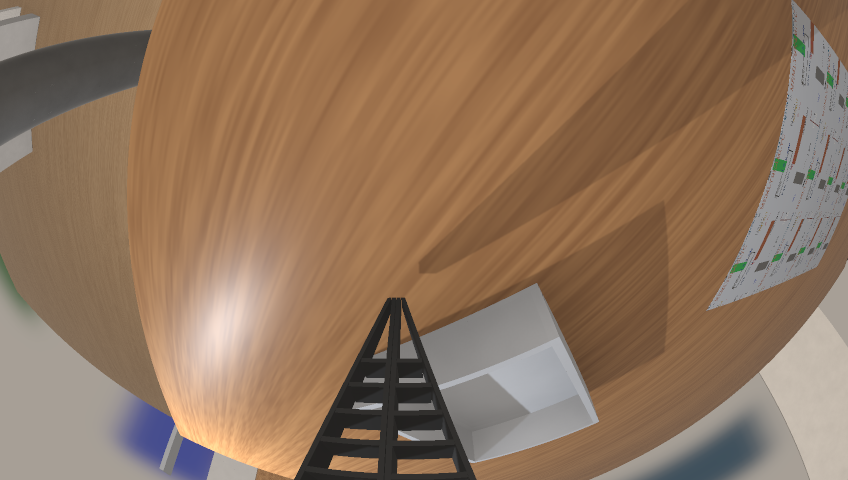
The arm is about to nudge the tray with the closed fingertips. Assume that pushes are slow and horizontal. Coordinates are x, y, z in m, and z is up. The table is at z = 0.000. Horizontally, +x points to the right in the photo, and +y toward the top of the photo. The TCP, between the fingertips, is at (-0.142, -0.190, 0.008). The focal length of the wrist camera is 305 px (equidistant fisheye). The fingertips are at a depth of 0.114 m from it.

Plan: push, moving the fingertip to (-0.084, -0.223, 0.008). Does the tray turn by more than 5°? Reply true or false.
true
